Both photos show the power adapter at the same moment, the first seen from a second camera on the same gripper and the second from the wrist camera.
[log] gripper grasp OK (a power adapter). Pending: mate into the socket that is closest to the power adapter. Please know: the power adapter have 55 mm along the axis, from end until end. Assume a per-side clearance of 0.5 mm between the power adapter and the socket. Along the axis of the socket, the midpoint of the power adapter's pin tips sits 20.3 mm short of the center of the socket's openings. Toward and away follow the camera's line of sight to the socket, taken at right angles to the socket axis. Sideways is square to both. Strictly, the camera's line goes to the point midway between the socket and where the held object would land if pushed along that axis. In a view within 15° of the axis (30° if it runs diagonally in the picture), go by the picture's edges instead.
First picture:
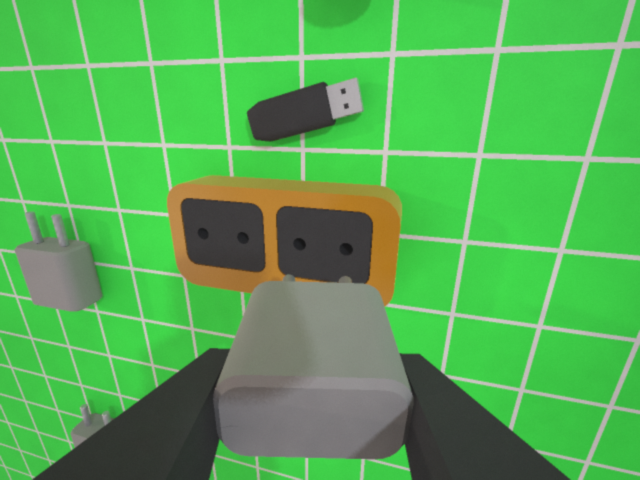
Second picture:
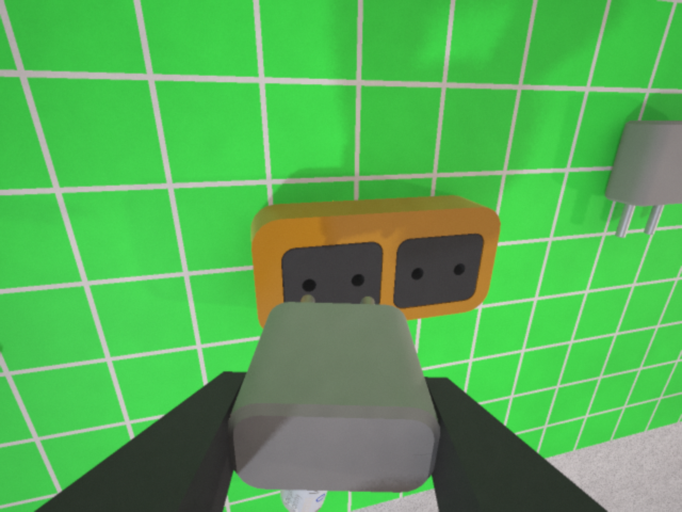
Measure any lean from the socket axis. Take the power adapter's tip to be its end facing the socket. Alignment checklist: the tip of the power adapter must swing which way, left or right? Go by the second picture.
left
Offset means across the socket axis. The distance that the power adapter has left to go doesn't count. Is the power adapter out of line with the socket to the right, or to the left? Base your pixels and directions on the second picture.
left
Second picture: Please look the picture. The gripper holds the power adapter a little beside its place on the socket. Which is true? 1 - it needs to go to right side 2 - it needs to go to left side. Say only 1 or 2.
1
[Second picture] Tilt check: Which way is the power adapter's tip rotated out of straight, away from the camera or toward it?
The tip is rotated 7° away from the camera.
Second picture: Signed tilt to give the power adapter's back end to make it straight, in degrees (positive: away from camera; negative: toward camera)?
+7°
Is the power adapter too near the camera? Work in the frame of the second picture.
Yes
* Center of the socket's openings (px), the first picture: [322, 246]
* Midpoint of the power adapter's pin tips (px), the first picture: [317, 280]
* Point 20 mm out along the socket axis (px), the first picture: [307, 267]
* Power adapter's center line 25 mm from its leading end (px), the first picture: [315, 325]
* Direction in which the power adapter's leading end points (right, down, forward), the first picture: [0.00, -0.36, 0.93]
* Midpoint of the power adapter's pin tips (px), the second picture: [337, 300]
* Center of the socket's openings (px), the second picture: [334, 282]
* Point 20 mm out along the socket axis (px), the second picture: [348, 309]
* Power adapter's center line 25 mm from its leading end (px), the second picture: [336, 349]
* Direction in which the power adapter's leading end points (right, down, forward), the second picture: [0.00, -0.36, 0.93]
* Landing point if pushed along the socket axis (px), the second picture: [324, 274]
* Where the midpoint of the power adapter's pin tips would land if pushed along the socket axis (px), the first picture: [330, 257]
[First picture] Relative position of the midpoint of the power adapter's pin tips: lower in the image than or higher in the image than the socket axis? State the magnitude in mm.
4.1 mm lower
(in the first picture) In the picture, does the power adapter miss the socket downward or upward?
It misses downward in the picture.
